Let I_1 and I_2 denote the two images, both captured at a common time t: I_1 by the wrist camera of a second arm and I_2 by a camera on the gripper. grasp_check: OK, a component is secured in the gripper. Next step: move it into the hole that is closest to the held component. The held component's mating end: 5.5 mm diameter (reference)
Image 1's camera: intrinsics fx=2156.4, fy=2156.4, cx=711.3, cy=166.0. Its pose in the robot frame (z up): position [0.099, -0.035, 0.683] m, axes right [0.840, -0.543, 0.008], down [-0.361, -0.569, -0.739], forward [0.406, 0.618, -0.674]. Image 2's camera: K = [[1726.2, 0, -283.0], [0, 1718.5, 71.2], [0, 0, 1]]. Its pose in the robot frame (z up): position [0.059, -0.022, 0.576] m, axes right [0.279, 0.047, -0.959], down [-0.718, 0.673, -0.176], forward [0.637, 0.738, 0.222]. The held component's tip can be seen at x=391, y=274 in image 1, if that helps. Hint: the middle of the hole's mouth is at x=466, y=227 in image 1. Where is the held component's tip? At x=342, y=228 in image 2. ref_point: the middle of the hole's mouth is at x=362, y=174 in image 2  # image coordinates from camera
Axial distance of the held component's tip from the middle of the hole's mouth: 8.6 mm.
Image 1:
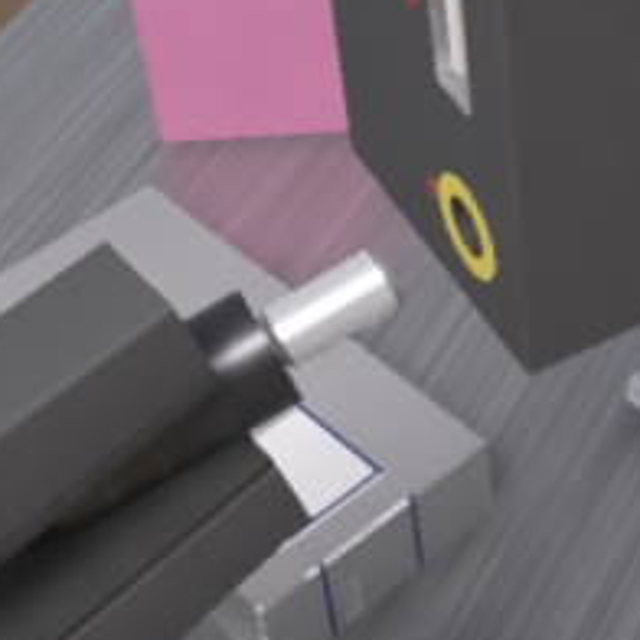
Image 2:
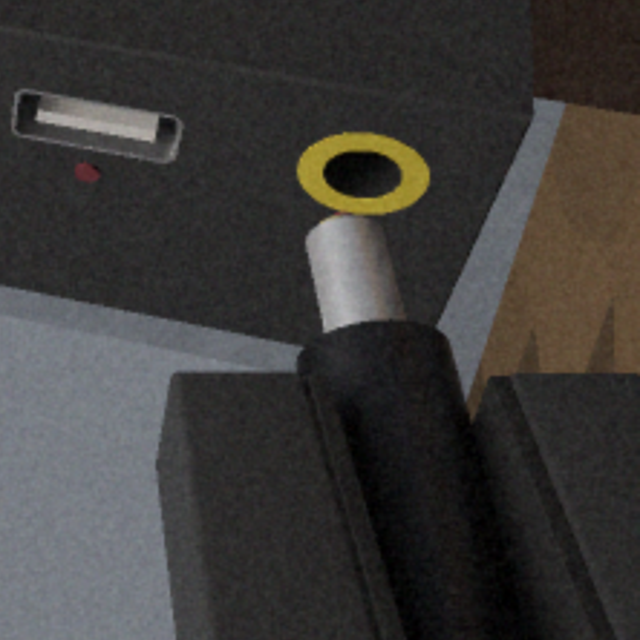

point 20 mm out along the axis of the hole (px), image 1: x=246, y=319
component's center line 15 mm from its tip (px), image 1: x=227, y=370
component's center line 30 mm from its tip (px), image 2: x=433, y=620
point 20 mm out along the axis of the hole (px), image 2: x=350, y=386
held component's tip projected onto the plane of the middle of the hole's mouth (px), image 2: x=347, y=143
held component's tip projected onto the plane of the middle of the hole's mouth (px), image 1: x=484, y=234
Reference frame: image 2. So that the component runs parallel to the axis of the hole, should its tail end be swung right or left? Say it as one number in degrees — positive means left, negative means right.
13
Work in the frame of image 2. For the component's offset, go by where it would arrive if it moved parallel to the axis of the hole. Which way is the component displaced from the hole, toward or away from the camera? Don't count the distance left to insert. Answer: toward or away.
toward
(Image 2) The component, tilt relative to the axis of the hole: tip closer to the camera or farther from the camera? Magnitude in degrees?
closer, 5°
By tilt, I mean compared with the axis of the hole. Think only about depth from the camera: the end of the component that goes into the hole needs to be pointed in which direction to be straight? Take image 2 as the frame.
Away from the camera
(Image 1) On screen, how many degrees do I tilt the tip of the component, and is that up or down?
8°, down
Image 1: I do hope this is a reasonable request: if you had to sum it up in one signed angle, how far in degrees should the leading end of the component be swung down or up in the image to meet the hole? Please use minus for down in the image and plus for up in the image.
-8°
